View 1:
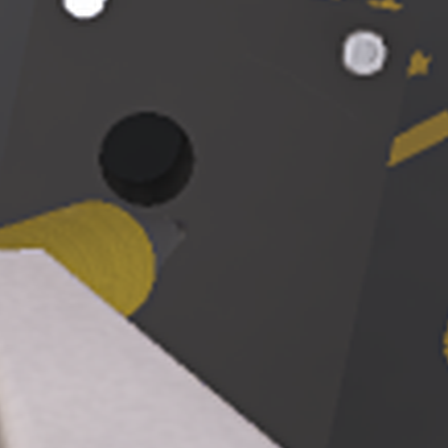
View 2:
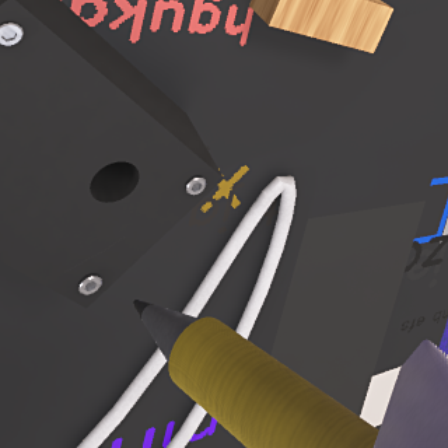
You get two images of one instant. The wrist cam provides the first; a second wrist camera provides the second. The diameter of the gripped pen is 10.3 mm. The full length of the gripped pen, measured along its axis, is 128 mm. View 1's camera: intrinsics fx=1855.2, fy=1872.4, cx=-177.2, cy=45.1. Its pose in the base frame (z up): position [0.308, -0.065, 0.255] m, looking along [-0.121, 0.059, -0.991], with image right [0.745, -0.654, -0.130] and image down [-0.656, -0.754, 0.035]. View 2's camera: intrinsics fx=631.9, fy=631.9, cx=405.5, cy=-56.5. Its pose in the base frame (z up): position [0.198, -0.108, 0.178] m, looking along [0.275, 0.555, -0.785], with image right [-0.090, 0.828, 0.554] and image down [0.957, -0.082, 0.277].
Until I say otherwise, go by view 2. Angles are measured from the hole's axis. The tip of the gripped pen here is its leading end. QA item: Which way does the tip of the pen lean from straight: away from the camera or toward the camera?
The tip leans 14.3° away from the camera.
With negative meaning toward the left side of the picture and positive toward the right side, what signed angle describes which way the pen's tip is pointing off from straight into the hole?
-16.6°
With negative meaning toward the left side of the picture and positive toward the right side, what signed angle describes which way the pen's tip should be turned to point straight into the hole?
+16.6°
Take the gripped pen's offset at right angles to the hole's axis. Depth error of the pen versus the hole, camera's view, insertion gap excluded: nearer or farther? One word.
nearer
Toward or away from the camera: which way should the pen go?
Away from the camera
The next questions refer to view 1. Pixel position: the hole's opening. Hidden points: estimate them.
(146, 159)
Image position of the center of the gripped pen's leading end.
(183, 226)
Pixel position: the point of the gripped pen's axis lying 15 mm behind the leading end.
(130, 248)
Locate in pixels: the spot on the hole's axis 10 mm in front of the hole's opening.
(150, 168)
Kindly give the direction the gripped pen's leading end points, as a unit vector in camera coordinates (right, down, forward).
[0.49, -0.04, 0.87]
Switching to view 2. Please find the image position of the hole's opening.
(115, 182)
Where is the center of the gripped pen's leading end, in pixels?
(135, 302)
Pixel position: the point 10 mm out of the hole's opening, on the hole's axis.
(123, 207)
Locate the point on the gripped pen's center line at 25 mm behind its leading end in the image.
(203, 355)
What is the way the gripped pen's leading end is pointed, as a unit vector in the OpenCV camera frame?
[-0.73, 0.04, 0.68]
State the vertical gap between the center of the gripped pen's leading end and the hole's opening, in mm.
38.7
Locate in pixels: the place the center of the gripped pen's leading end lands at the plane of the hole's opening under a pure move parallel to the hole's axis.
(100, 184)
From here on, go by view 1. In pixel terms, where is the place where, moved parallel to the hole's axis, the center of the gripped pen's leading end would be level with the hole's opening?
(162, 182)
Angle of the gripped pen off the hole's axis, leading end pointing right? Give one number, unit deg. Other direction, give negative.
21.7
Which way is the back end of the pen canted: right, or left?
It's canted left.
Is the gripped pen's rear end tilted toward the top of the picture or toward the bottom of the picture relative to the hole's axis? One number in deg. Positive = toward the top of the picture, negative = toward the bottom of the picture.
-0.8
